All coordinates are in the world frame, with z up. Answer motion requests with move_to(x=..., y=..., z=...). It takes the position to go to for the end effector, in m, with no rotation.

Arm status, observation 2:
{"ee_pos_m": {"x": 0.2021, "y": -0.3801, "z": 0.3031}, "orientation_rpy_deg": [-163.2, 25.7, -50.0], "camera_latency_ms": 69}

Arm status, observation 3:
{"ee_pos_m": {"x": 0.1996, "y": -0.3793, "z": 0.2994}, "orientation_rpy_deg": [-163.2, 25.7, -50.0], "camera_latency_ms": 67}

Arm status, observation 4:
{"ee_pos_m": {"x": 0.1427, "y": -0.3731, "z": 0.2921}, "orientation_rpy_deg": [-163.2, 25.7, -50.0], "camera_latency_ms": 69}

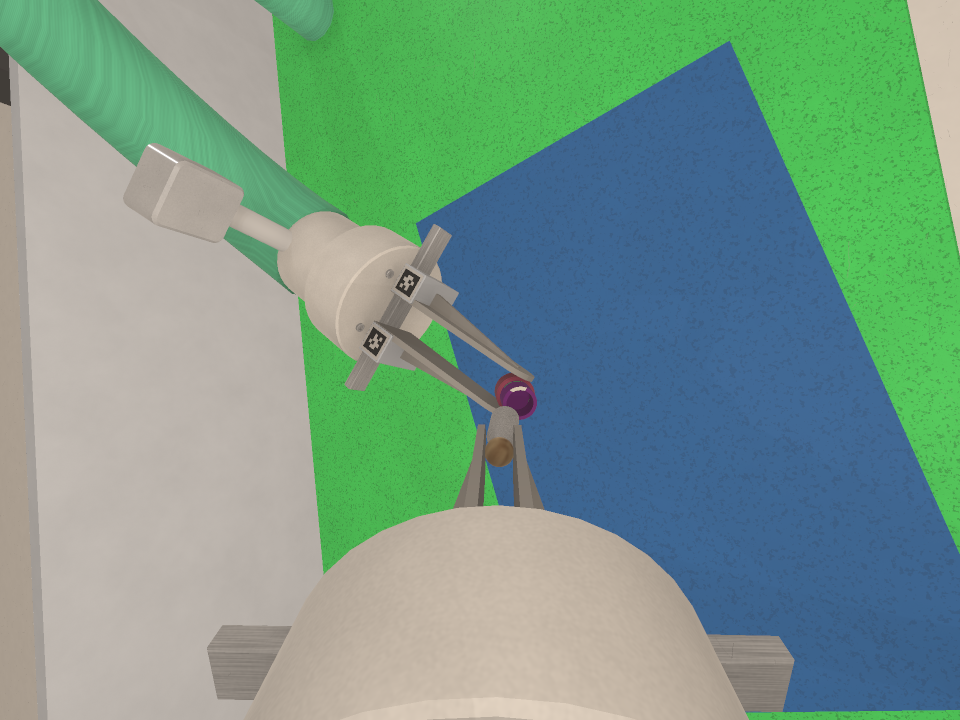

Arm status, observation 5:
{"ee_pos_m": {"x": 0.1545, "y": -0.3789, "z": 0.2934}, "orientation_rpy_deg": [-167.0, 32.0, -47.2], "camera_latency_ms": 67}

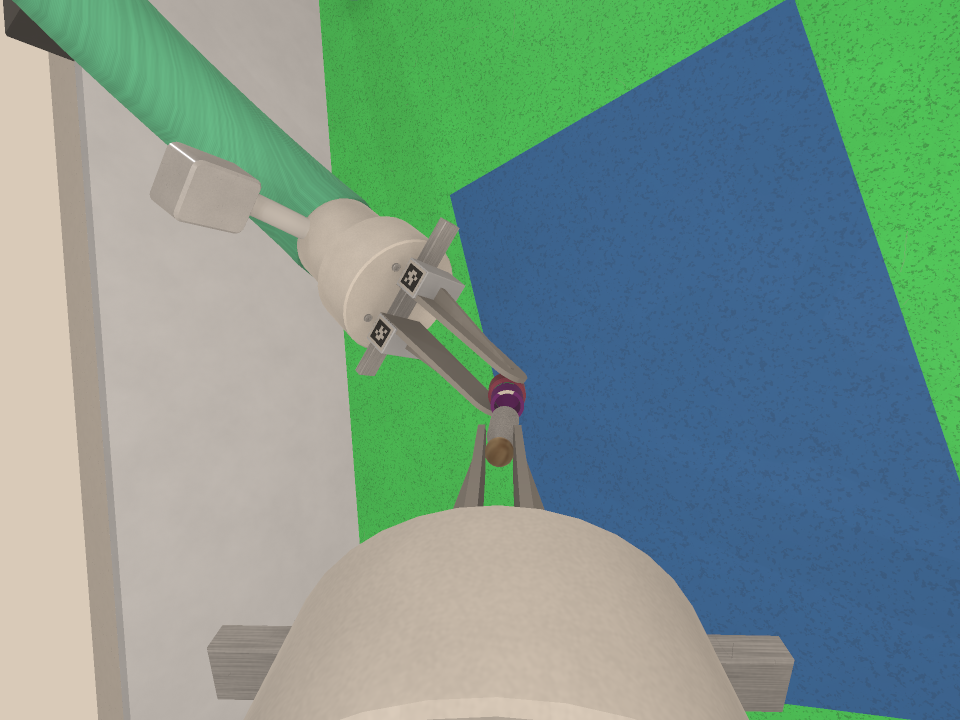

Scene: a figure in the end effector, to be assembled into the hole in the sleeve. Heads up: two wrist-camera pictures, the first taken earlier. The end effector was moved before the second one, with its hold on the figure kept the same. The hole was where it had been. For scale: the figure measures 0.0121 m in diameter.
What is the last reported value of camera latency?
67 ms

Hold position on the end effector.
move_to(x=0.1545, y=-0.3789, z=0.2934)

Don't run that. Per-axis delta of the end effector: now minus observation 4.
{"x": 0.0118, "y": -0.0058, "z": 0.0013}

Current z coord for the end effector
0.2934 m
